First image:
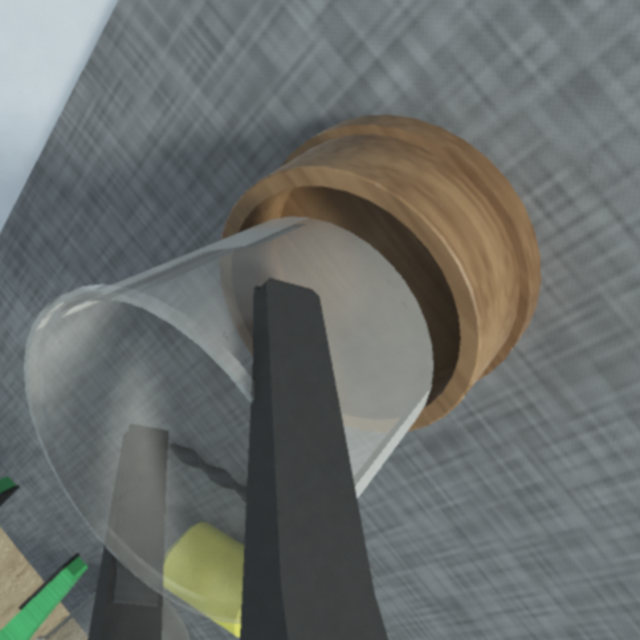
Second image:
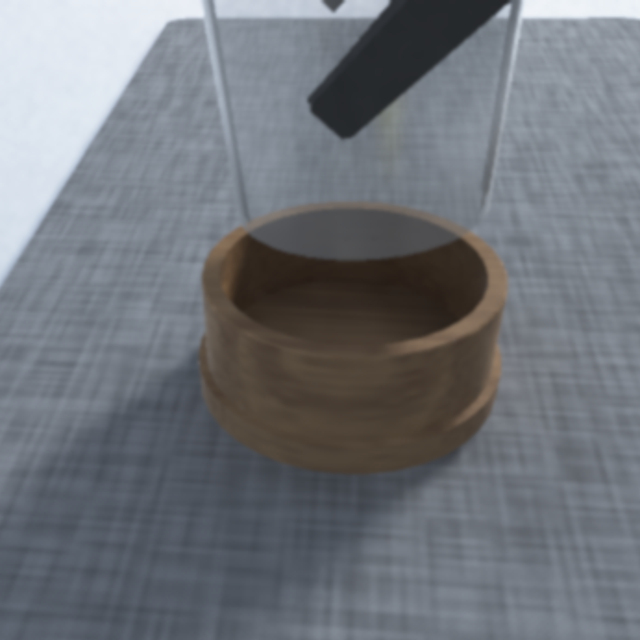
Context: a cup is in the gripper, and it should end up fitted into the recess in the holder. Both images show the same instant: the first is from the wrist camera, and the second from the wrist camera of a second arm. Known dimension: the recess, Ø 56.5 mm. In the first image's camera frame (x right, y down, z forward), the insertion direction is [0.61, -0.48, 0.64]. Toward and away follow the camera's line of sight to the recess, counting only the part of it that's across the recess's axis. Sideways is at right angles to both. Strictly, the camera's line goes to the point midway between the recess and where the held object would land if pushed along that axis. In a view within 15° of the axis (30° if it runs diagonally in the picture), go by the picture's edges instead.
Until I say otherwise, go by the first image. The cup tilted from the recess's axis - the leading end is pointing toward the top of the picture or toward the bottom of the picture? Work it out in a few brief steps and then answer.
Leading end at [315, 337]
30 mm back along its center line: [223, 408]
If it were straight, that would be at [225, 419]
The difference has a component of 9.7 px toward the top of the picture
At about 5.7 px/mm, that's 9.7 / 5.7 = 1.7 mm
Its back end leans asin(1.7 / 30) = 3° that way, so its leading end points toward the bottom of the picture
Answer: Down

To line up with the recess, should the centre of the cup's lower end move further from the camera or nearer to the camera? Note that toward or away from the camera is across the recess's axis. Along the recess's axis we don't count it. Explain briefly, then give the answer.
The first image: leading end at [315, 337], recess at [335, 309]
The second image: leading end at [361, 202], recess at [352, 268]
Let g be the gap along the axis, d the offset away from the first image's camera, and s the offset downward in the first image
s ≈ 1.4 mm
In the first image it looks 6.6 mm out along the axis: 0.69 g + 0.73 d = 6.6
In the second image it looks 13.3 mm out along the axis: 0.87 g - 0.5 d + 0.05 s = 13.3
Solving: g = 13.2 mm, d = -3.5 mm
Answer: Further

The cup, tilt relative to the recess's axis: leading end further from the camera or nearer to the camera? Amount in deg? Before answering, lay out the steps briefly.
Leading end at [315, 337]
30 mm back along its center line: [223, 408]
If it were straight, that would be at [225, 419]
The difference has a component of 5.3 px nearer to the camera
At about 3.29 px/mm, that's 5.3 / 3.29 = 1.6 mm
Its back end leans asin(1.6 / 30) = 3° that way, so its leading end points further from the camera
Answer: 3° further
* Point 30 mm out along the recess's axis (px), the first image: [254, 382]
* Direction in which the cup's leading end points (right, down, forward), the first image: [0.62, -0.41, 0.67]
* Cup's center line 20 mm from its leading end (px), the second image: [361, 102]
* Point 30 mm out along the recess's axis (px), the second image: [360, 128]
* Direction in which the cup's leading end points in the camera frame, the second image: [0.09, 0.78, 0.62]
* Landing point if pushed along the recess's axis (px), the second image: [358, 260]
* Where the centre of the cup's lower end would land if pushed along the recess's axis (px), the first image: [348, 307]

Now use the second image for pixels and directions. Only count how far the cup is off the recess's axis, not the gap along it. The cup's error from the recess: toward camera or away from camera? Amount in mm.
Away from camera, 3.5 mm.

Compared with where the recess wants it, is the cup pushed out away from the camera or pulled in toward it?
Pushed out
